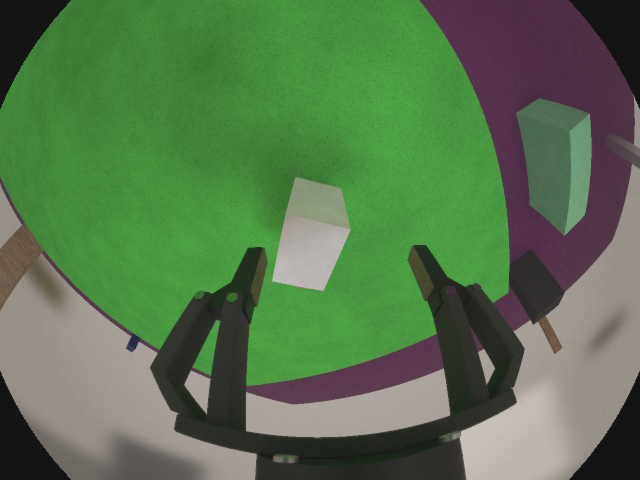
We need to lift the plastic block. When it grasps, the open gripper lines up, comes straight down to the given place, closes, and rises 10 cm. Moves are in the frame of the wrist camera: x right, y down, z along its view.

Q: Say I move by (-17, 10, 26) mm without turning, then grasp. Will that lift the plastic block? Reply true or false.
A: false

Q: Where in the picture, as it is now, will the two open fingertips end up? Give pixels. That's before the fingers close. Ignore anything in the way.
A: (252, 266) and (368, 265)

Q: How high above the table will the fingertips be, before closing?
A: 67 mm

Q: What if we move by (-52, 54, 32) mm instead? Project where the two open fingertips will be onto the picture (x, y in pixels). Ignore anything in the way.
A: (213, 322) and (313, 328)

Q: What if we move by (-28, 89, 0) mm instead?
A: (234, 389) and (351, 395)

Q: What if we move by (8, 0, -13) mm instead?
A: (277, 257) and (434, 253)
